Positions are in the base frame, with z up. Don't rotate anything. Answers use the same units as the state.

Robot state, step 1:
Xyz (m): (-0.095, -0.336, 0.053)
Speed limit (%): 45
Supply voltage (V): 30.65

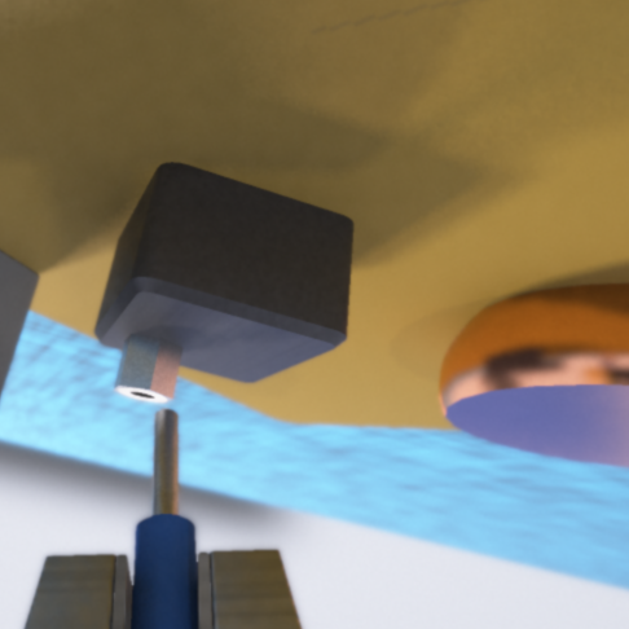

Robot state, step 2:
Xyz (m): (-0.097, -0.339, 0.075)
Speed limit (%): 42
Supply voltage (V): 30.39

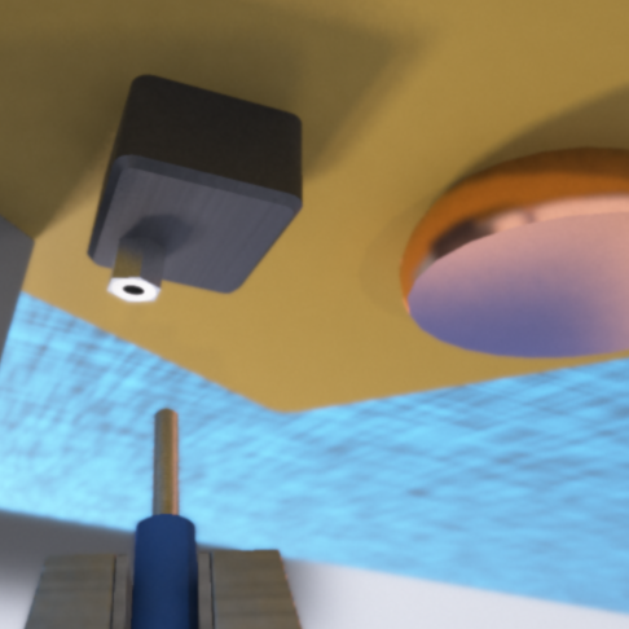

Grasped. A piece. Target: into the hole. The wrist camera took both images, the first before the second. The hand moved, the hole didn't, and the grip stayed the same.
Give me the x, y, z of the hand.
(-0.097, -0.339, 0.075)
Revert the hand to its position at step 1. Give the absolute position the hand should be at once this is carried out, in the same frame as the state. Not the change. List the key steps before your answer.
Now at (-0.097, -0.339, 0.075)
Move by (0.002, 0.003, -0.022)
x: -0.097 + 0.002 = -0.095
y: -0.339 + 0.003 = -0.336
z: 0.075 - 0.022 = 0.053
Final answer: (-0.095, -0.336, 0.053)
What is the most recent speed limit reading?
42%
